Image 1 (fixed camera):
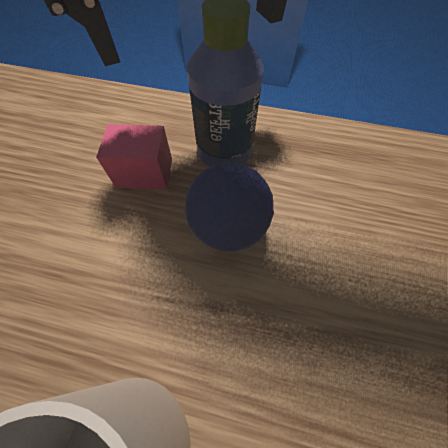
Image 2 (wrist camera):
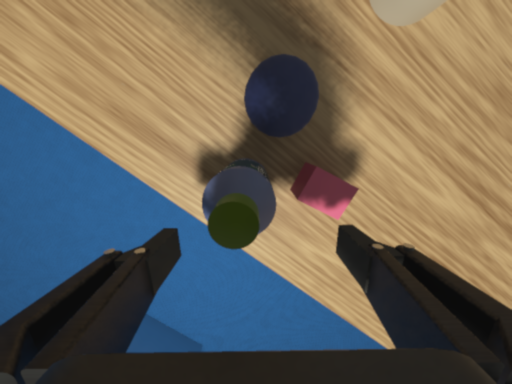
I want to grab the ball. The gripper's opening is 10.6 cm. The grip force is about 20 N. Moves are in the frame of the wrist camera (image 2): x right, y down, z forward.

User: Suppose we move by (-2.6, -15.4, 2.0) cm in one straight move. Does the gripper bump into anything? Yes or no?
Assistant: Yes

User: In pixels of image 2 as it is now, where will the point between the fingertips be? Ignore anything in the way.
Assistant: (224, 37)

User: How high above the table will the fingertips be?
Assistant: 3.3 cm

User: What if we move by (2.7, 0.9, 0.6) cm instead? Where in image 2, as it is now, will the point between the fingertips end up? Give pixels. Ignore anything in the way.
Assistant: (296, 250)

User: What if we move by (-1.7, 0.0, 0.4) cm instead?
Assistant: (233, 238)

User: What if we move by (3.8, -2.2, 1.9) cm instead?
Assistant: (306, 205)

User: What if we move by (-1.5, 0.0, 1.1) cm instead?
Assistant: (237, 236)

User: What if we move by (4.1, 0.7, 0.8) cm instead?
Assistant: (315, 247)

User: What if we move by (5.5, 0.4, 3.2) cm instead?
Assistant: (322, 235)

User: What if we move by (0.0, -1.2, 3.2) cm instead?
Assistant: (257, 216)
